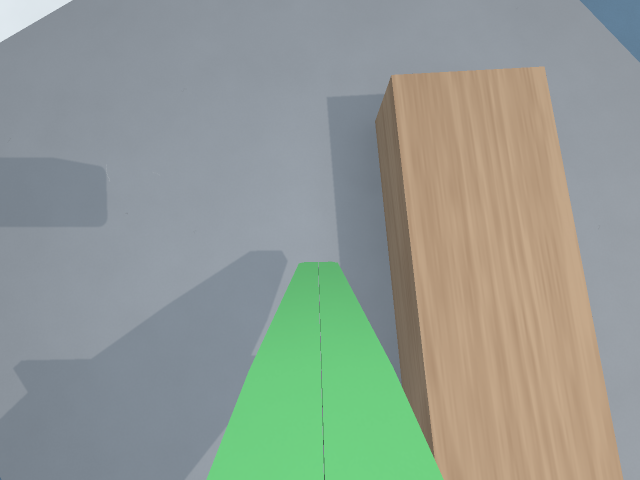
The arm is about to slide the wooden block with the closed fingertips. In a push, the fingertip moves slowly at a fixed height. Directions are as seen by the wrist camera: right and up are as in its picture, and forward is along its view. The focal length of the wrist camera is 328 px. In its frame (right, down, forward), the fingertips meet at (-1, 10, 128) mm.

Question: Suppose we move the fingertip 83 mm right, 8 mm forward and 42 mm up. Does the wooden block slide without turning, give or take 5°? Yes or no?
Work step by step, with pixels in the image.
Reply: The push goes from (318, 266) to (520, 162).
In the image, it goes mostly right.
The center of mass is at (473, 265). Projected to the push's height, it's at (490, 263).
The push's line passes above the center of mass.
Pushing right, above the center of mass, turns it clockwise.
Answer: No

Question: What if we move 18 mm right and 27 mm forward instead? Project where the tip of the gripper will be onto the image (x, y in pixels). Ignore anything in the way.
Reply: (356, 261)

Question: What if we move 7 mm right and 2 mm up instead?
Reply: (335, 261)

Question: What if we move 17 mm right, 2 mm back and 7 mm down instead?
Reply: (363, 284)

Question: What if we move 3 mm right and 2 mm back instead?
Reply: (326, 266)

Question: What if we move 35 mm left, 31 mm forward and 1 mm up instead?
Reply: (246, 258)

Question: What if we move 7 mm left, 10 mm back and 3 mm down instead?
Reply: (299, 276)

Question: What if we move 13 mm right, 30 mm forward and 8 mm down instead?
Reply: (346, 277)
